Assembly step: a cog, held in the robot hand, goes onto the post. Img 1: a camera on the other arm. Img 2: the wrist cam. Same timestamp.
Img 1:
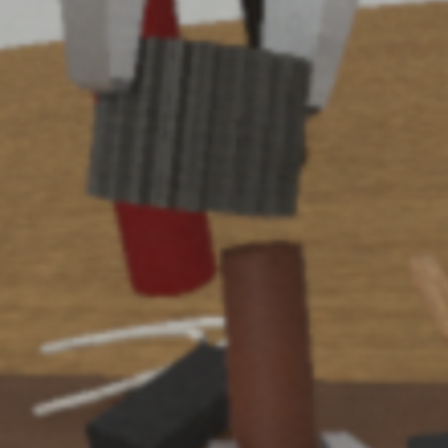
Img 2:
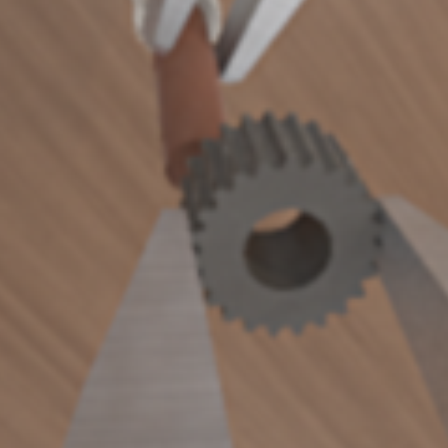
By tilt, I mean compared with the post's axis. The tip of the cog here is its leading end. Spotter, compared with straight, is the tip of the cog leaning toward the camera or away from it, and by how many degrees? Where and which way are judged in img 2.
Away from the camera, 17°
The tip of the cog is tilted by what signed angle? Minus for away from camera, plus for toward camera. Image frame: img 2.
-17°
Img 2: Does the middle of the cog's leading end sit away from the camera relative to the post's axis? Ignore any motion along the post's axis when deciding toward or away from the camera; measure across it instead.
yes
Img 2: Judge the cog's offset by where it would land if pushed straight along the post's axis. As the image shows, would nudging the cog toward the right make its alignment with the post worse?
Yes
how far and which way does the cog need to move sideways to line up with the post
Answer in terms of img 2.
10.8 mm left
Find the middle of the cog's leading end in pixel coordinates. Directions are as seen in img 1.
(190, 205)
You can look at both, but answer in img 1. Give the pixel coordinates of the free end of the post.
(261, 248)
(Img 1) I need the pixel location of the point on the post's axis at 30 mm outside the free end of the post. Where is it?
(244, 57)
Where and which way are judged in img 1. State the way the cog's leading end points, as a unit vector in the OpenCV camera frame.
[-0.10, 0.99, 0.13]
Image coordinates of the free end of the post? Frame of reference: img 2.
(200, 167)
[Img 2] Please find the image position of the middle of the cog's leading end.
(267, 193)
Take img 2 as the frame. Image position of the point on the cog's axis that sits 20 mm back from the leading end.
(285, 243)
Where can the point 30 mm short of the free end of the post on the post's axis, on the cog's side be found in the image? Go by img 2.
(218, 289)
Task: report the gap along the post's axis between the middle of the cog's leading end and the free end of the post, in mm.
6.3 mm
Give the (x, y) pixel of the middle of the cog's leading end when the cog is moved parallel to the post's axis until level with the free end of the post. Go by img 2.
(262, 170)
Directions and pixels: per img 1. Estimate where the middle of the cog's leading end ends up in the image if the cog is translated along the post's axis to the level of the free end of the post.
(193, 247)
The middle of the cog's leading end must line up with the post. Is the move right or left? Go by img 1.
right
